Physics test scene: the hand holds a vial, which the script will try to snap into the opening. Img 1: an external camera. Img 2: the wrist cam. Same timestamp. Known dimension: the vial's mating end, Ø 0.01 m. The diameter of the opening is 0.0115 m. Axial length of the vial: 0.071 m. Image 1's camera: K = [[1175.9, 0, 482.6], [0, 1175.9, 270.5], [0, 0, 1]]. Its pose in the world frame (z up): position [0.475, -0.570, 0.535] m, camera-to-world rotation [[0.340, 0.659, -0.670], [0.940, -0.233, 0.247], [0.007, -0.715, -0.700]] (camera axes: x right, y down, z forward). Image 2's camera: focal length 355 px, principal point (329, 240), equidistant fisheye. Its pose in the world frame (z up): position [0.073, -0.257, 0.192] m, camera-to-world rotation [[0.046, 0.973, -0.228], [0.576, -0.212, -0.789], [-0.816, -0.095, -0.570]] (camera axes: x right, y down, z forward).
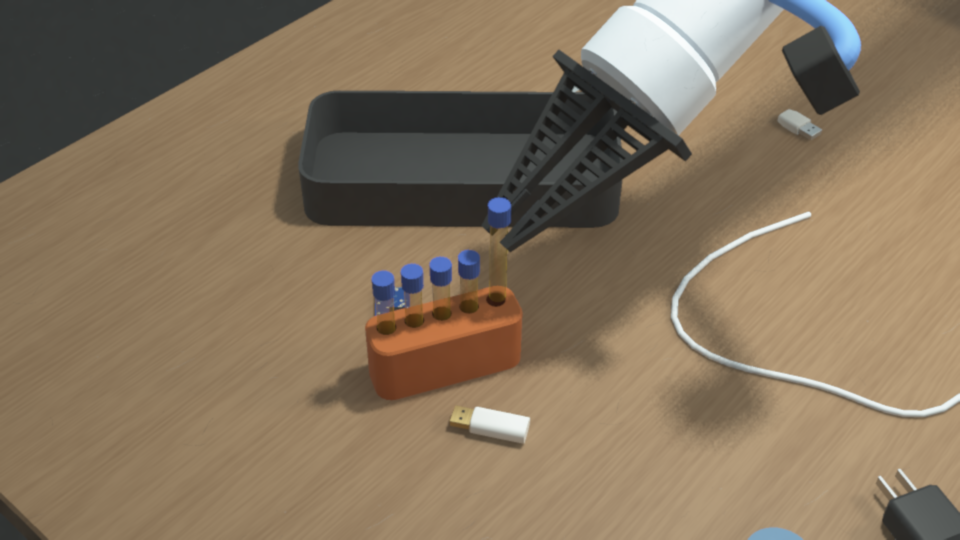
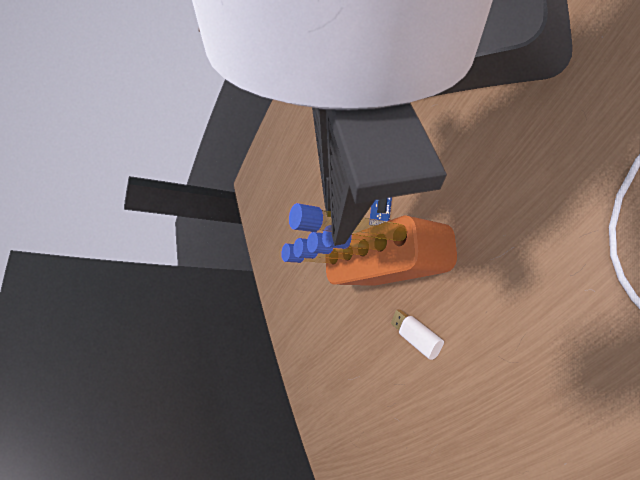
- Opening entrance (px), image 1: (495, 299)
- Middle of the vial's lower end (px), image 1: (497, 296)
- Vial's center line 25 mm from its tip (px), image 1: (498, 266)
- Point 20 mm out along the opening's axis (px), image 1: (496, 275)
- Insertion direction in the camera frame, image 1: [-0.01, 0.71, 0.70]
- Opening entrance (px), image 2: (399, 236)
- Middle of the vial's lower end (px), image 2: (401, 232)
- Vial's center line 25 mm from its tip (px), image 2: (369, 227)
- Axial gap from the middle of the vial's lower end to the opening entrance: 0.1 mm
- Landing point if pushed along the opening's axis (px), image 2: (401, 232)
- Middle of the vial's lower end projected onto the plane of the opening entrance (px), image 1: (497, 296)

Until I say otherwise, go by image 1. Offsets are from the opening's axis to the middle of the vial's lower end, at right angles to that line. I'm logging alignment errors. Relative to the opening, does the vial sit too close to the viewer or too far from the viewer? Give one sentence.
It sits too far from the viewer.

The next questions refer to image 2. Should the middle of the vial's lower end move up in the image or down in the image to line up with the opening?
Down
